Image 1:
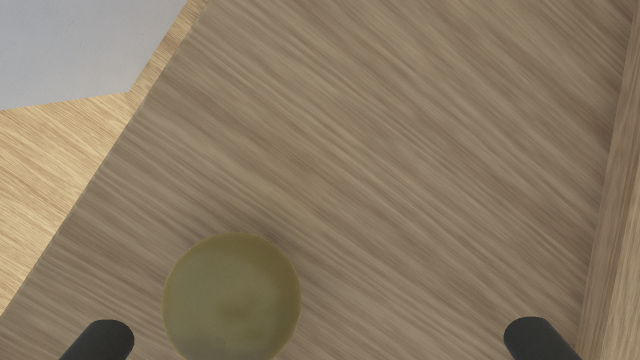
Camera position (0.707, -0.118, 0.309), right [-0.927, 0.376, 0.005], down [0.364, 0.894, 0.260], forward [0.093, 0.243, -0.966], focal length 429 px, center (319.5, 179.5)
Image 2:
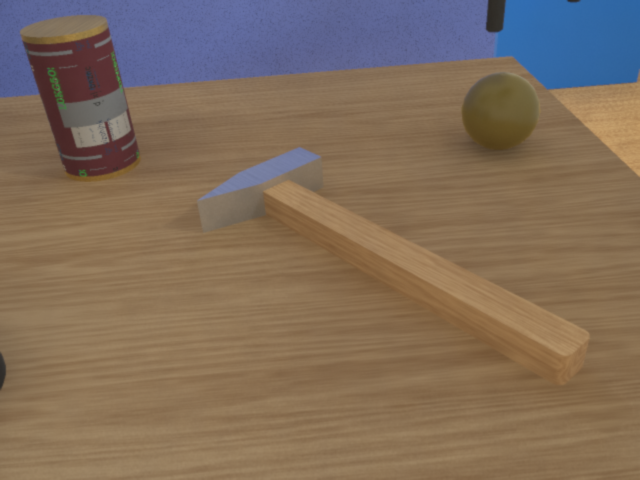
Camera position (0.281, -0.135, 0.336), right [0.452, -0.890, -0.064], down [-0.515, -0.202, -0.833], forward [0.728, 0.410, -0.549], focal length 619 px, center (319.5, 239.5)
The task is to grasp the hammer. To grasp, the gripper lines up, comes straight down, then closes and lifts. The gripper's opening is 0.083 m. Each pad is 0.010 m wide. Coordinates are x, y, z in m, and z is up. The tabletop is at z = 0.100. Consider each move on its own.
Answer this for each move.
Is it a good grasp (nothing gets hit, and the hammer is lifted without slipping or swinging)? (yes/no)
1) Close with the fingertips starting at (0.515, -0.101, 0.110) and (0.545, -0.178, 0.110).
no
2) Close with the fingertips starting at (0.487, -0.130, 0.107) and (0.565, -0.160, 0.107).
no
